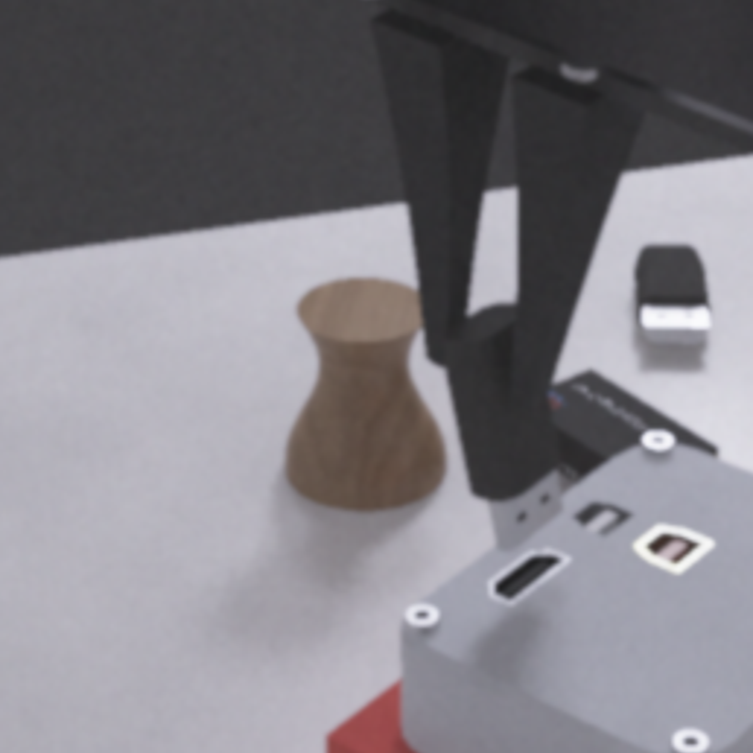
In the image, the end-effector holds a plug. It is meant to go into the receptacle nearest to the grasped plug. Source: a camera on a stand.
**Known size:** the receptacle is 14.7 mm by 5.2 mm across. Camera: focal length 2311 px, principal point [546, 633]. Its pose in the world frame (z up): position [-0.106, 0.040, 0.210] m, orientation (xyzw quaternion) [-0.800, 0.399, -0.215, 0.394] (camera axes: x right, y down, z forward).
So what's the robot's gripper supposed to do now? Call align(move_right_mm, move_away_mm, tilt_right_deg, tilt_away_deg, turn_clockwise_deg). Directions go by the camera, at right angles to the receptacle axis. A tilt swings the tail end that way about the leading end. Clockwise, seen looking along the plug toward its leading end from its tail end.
align(0.0, -0.4, 11, -7, 1)

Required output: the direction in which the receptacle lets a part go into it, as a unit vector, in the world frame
[0.00, 0.00, -1.00]

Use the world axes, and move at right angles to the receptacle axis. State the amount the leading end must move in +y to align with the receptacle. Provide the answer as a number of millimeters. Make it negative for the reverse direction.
-0.2

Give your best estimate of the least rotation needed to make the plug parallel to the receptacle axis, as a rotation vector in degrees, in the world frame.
[13, 1, 0]

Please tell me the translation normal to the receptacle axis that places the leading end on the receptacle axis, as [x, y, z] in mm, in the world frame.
[-0.3, -0.2, 0.0]

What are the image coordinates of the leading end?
[526, 530]

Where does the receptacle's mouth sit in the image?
[525, 574]

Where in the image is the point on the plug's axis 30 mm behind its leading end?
[491, 352]

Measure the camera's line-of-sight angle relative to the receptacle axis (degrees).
55°

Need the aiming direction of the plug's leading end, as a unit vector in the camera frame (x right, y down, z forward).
[0.17, 0.85, 0.49]

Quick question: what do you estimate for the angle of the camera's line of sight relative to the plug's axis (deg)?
63°

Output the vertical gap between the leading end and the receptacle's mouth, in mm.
8.2 mm

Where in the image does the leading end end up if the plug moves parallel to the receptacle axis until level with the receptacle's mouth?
[525, 573]
